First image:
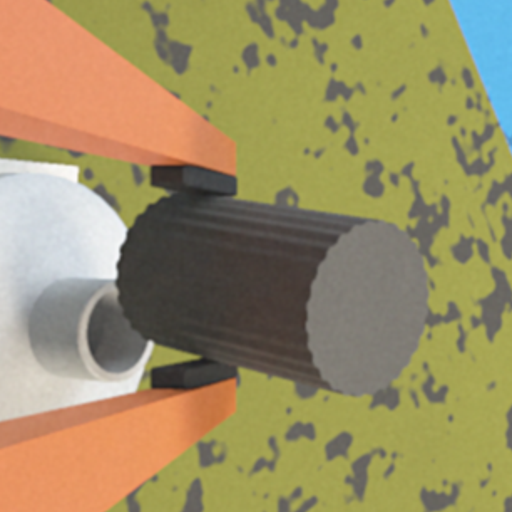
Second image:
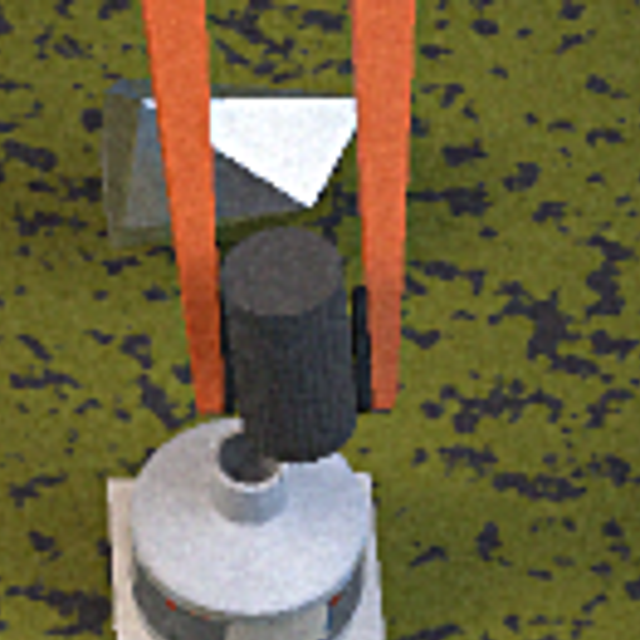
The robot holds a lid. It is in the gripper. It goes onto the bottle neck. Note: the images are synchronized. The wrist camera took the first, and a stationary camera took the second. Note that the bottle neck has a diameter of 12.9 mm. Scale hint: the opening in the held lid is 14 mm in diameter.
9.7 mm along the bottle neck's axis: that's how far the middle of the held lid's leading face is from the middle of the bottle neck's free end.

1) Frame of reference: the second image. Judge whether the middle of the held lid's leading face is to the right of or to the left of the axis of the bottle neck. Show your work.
Leading end at (299, 419), bottle neck at (249, 457)
Gap along the axis ≈ 9.7 mm
Pushed straight on, it lands at (298, 457)
Its miss has a component of 48.5 px to the right
Scale that way ≈ 6.13 px/mm
Offset = 48.5 / 6.13 = 7.9 mm
Answer: Right
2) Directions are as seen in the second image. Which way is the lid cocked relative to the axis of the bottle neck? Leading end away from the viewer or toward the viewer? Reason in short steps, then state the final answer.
If it were straight, the lid would be seen about 38° from end-on
It's seen about 44° from end-on
Its tail end leans 44 - 38 = 6° away from the viewer, so its leading end points toward the viewer
Answer: Toward
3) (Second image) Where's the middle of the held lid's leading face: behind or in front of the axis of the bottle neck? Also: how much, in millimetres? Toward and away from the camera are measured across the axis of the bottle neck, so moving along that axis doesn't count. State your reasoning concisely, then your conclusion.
The second image: leading end at (299, 419), bottle neck at (249, 457)
The first image: leading end at (179, 269), bottle neck at (119, 331)
Let g be the gap along the axis, d the offset away from the second image's camera, and s the offset to the right in the second image
s ≈ 7.9 mm
In the second image it looks 6.1 mm out along the axis: 0.61 g + 0.79 d - 0.01 s = 6.1
In the first image it looks 6.4 mm out along the axis: 0.68 g - 0.73 d + 0.01 s = 6.4
Solving: g = 9.7 mm, d = 0.4 mm
Answer: 0.4 mm behind
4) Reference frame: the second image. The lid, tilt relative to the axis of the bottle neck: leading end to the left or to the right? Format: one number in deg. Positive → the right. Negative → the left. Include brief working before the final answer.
Leading end at (299, 419)
30 mm back along its center line: (282, 280)
If it were straight, that would be at (304, 294)
The difference has a component of 22.5 px to the left
At about 6.5 px/mm, that's 22.5 / 6.5 = 3.5 mm
Its tail end leans asin(3.5 / 30) = 7° that way, so its leading end points to the right
Answer: 7
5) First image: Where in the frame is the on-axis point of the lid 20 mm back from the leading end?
(293, 293)
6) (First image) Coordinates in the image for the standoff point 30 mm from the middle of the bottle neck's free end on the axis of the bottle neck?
(305, 345)
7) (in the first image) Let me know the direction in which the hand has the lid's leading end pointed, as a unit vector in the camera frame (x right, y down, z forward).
[-0.76, -0.13, 0.64]
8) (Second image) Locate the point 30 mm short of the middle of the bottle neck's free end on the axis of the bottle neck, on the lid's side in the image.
(252, 336)
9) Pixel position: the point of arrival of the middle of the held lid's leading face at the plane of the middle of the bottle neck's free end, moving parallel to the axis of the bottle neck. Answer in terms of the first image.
(123, 267)
